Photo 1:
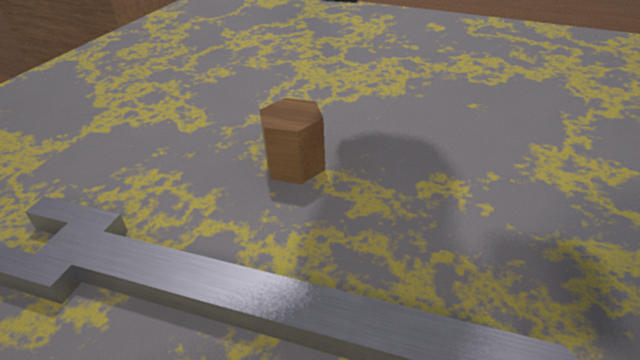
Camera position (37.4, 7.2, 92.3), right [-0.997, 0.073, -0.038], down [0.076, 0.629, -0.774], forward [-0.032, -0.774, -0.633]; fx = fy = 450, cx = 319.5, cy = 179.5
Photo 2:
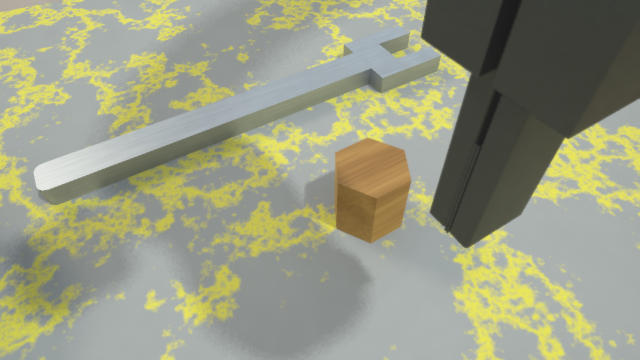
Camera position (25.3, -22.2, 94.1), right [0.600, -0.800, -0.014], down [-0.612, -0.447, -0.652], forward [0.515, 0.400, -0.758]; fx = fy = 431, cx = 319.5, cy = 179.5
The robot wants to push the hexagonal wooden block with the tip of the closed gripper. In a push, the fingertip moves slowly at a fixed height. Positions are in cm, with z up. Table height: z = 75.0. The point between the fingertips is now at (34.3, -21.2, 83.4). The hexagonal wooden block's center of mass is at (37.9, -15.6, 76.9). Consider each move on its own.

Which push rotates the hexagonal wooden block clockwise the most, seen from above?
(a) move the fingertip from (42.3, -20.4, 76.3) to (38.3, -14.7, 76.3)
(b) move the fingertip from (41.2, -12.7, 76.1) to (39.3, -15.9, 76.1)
(b)

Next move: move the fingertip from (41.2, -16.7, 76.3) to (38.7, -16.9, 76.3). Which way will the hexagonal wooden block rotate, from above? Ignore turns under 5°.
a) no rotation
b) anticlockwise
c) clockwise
c

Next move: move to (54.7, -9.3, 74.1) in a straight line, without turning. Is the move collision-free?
No

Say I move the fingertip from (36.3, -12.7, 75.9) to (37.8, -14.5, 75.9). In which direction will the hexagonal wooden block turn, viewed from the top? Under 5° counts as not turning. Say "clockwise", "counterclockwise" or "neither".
clockwise

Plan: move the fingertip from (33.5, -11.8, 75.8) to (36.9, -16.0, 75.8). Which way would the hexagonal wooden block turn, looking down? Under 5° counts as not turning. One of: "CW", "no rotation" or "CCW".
CCW

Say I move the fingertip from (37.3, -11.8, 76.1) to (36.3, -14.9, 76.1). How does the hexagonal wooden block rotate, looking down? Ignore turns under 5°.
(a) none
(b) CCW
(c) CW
b

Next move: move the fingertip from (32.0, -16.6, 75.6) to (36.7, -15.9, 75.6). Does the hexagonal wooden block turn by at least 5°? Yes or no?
No

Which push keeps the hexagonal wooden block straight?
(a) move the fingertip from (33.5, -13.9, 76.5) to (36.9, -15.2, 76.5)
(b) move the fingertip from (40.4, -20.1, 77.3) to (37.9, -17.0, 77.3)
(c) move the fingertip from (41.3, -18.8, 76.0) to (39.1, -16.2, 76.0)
(a)

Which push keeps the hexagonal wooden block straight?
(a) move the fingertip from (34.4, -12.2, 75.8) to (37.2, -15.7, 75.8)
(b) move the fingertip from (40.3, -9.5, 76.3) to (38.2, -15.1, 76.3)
(b)
